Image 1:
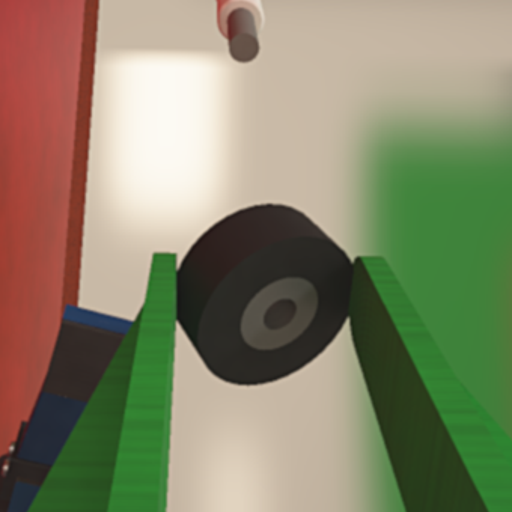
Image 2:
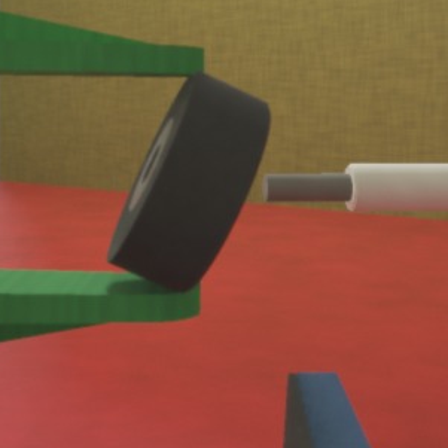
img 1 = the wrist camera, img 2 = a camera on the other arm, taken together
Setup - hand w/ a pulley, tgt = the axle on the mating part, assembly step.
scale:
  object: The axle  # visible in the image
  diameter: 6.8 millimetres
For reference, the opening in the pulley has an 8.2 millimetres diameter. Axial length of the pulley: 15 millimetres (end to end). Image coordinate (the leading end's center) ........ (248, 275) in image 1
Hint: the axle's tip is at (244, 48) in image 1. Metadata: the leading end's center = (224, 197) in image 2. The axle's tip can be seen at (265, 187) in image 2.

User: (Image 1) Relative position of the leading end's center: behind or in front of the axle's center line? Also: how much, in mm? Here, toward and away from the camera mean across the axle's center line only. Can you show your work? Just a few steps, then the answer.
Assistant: Image 1: leading end at (248, 275), axle at (244, 48)
Image 2: leading end at (224, 197), axle at (265, 187)
Let g be the gap along the axis, d the offset away from image 1's camera, and s the offset to the right in image 1
s ≈ -3.9 mm
In image 1 it looks 51.5 mm out along the axis: 0.31 g + 0.95 d + 0.03 s = 51.5
In image 2 it looks 7.5 mm out along the axis: 0.98 g - 0.18 d + 0.01 s = 7.5
Solving: g = 16.7 mm, d = 48.9 mm
Answer: 48.9 mm behind

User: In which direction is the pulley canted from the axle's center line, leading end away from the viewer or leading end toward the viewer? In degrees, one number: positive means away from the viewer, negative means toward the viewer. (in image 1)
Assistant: -4
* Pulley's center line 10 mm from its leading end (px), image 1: (268, 300)
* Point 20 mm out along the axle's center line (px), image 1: (248, 80)
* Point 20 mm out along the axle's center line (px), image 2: (183, 188)
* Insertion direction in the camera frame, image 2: [0.99, 0.00, 0.11]
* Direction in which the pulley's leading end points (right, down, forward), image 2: [0.90, 0.42, 0.12]
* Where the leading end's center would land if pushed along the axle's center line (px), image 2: (312, 197)
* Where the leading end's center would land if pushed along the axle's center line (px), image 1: (245, 237)

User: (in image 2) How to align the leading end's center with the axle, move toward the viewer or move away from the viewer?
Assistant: Away

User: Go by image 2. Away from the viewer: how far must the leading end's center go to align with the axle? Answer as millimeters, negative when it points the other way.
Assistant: 49.1
